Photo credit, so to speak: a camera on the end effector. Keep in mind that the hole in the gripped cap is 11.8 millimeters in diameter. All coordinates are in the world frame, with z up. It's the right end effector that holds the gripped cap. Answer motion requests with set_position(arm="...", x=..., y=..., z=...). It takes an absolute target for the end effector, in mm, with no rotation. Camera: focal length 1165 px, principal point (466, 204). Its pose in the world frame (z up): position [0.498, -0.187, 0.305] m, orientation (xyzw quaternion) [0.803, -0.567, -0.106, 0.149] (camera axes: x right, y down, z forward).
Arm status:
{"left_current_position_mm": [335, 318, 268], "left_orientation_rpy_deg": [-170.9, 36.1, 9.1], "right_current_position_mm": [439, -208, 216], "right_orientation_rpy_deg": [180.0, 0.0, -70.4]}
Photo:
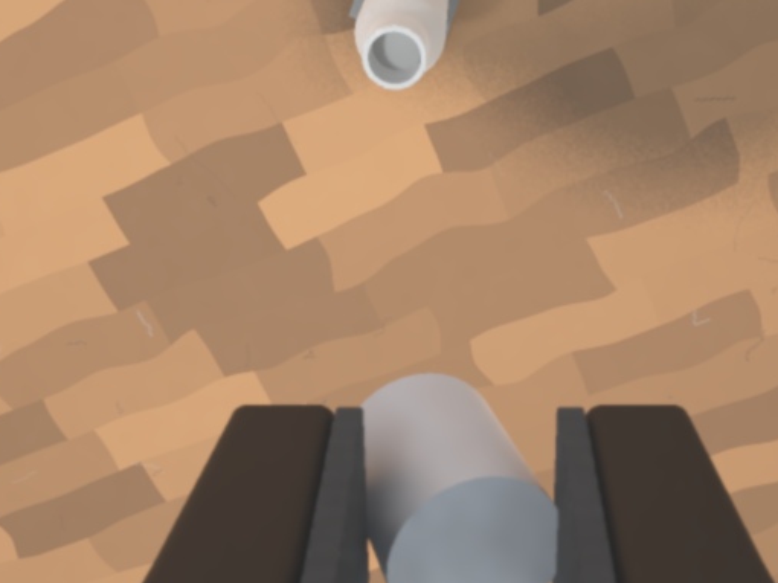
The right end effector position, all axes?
[439, -208, 216]
